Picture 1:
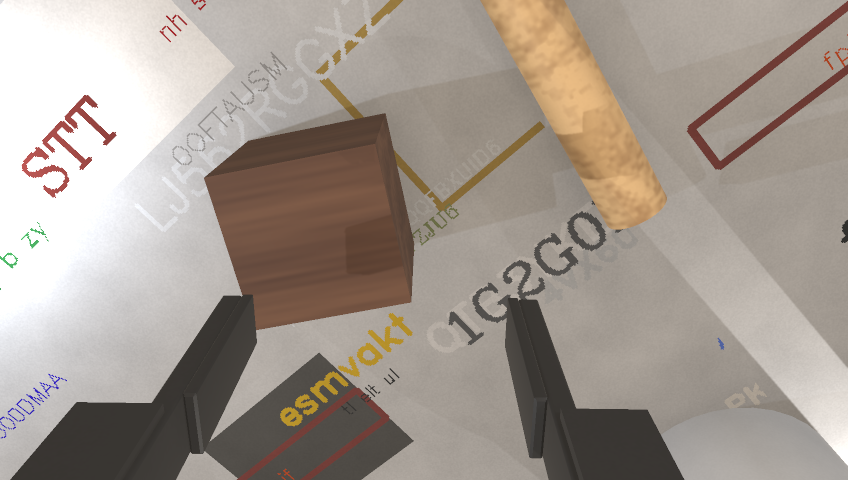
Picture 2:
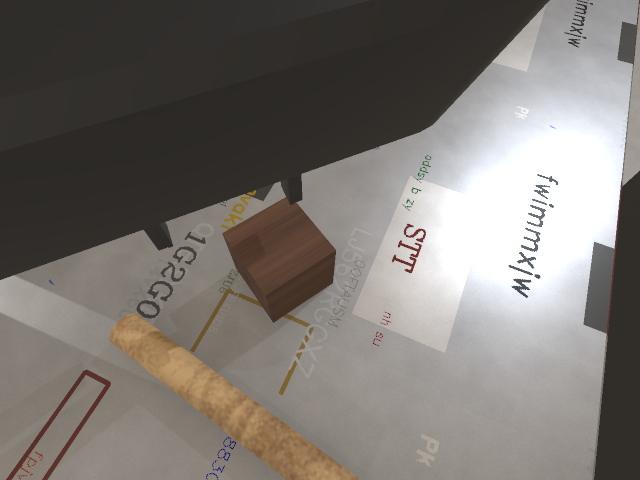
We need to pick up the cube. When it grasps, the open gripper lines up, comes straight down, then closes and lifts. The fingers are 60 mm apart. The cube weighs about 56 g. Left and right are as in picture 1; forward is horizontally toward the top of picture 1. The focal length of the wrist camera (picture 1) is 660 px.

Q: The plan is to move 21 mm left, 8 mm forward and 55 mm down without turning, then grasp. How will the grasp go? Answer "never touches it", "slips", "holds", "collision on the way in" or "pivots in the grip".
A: holds

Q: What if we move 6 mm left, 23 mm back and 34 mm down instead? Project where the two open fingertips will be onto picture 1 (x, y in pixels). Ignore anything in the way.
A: (270, 335) and (470, 338)

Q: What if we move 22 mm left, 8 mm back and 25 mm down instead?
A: (200, 302) and (415, 305)

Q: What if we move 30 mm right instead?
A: (378, 319) and (629, 322)

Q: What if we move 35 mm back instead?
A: (267, 439) and (500, 442)
